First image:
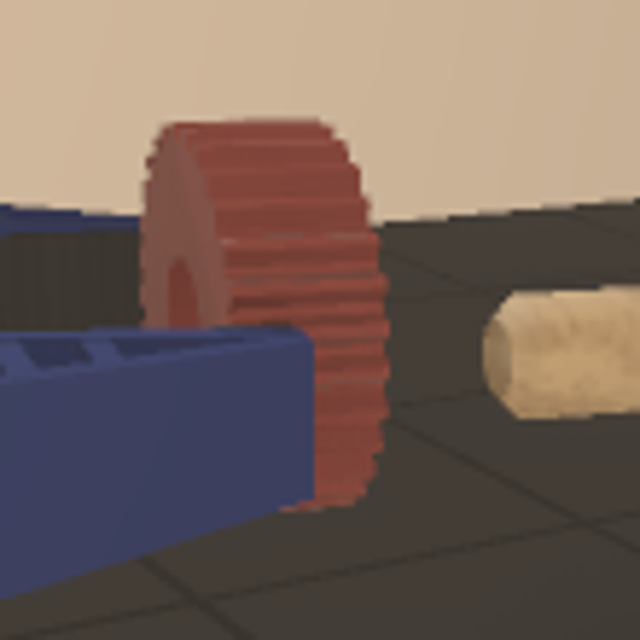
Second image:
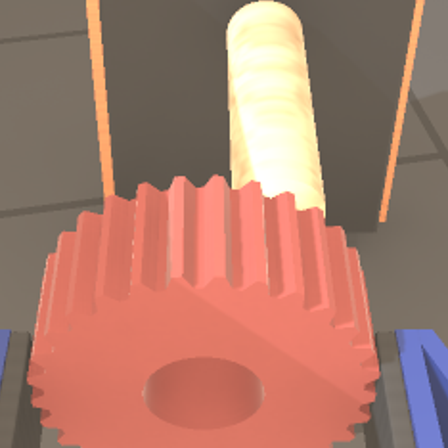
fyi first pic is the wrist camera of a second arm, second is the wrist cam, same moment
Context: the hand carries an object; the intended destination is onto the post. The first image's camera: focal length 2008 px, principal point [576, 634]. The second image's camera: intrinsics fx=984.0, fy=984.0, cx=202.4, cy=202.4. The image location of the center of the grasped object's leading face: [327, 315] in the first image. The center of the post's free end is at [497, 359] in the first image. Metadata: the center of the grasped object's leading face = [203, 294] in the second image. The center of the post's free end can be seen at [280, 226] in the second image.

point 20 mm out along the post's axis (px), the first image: [266, 375]
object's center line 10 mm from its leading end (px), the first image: [210, 322]
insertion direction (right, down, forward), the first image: [0.91, -0.12, 0.40]
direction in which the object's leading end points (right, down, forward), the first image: [0.91, -0.12, 0.40]
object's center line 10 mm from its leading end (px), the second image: [203, 374]
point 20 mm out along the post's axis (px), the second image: [292, 370]
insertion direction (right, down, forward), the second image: [0.00, -0.68, 0.73]
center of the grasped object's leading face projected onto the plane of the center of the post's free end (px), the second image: [203, 211]
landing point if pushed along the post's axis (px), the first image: [461, 307]
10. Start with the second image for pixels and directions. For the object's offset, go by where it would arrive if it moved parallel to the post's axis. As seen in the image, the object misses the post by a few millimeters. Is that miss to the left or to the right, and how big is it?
To the left, 8.4 mm
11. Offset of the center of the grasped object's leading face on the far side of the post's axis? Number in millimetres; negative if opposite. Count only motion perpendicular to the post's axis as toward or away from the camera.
-2.8
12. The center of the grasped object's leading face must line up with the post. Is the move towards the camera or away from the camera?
away
